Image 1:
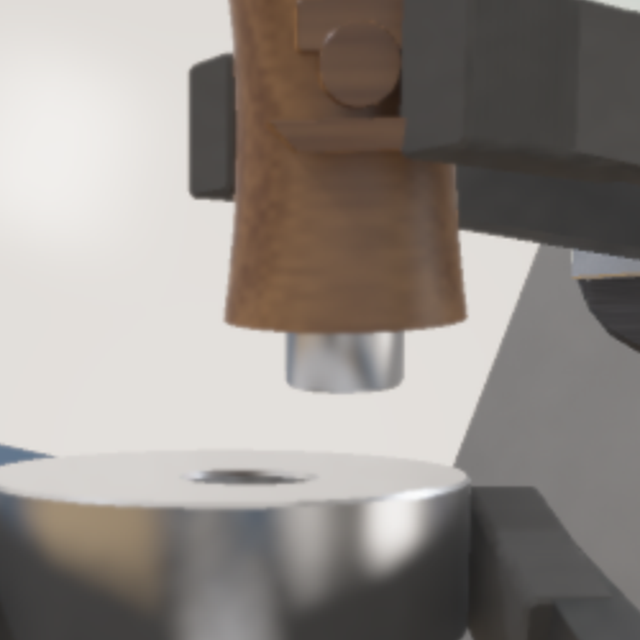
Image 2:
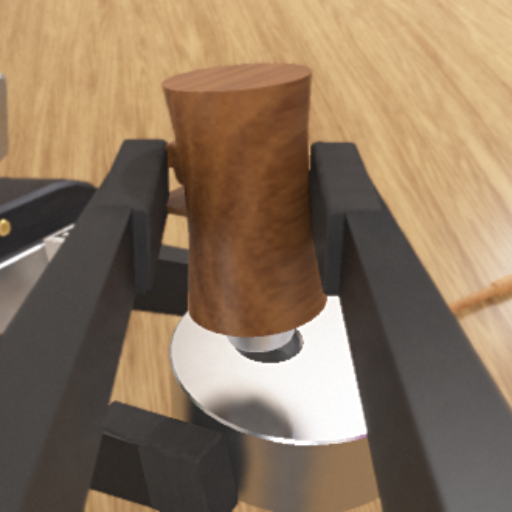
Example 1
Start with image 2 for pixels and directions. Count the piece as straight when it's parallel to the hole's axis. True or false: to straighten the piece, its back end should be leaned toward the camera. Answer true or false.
true
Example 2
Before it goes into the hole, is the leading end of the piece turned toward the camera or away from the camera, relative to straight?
toward
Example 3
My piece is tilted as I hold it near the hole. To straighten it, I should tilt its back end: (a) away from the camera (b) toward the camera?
b
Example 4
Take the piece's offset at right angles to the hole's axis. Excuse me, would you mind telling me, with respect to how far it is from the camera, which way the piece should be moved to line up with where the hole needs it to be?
Farther from the camera
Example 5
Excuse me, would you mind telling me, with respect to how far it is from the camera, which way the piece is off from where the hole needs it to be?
Too near the camera
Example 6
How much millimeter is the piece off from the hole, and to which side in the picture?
1.5 mm to the left
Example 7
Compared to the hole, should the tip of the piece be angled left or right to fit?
Left.
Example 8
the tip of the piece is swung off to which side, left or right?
right
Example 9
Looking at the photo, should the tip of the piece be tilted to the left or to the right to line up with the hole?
To the left.
